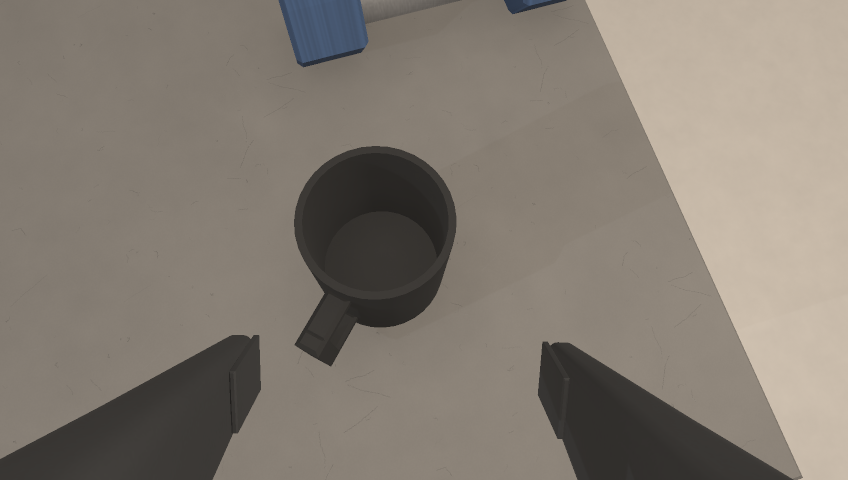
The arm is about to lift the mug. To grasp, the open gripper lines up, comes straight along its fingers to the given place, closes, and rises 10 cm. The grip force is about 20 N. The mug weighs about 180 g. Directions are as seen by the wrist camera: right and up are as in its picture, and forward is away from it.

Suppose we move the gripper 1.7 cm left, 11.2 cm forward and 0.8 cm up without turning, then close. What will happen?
It's held firmly, and lifts cleanly.
